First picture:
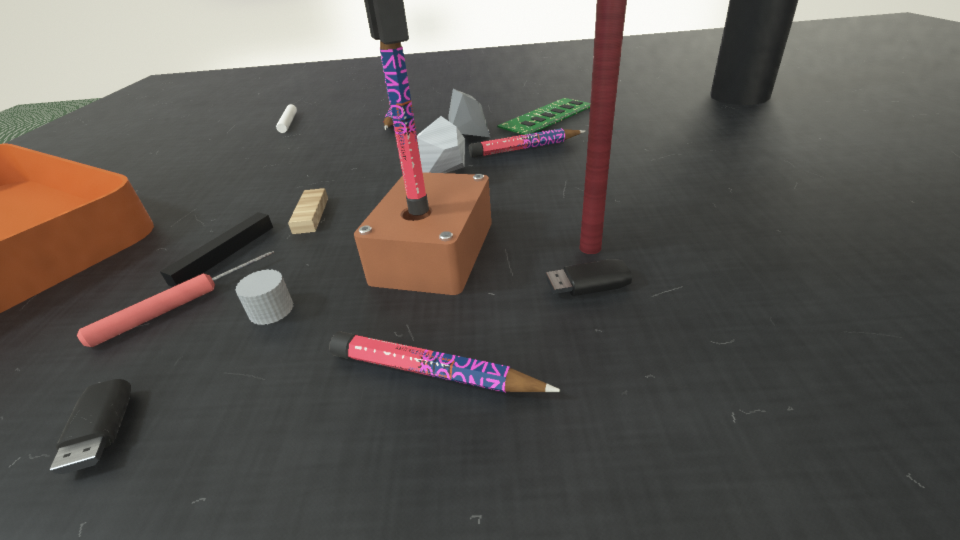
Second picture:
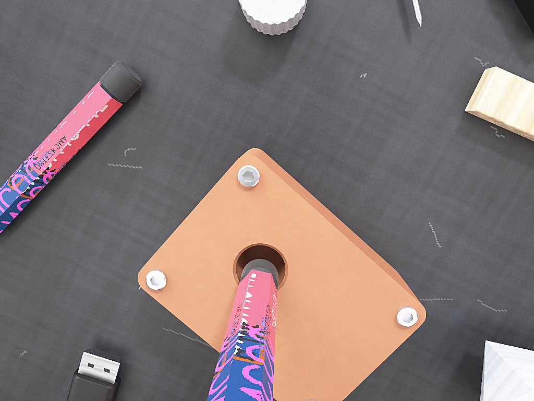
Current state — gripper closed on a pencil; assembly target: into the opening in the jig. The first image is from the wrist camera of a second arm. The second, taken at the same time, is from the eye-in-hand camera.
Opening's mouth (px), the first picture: [416, 212]
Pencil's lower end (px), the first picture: [419, 211]
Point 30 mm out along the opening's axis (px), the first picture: [406, 157]
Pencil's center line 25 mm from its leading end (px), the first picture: [411, 166]
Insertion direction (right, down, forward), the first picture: [0.07, 0.80, 0.60]
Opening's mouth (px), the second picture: [260, 270]
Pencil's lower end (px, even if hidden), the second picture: [260, 275]
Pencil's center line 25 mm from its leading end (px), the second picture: [254, 310]
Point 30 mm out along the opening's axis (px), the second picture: [254, 312]
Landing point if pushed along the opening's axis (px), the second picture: [260, 274]
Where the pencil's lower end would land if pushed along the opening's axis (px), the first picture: [419, 211]
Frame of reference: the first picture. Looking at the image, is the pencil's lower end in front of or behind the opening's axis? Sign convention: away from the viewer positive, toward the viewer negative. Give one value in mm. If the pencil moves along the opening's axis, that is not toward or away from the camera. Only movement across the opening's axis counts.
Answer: 0.4
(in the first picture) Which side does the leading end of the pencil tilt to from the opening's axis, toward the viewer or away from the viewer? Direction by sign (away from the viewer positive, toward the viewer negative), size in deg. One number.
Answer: 0.2
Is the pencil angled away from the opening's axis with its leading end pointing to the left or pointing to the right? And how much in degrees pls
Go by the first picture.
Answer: 0.0 degrees
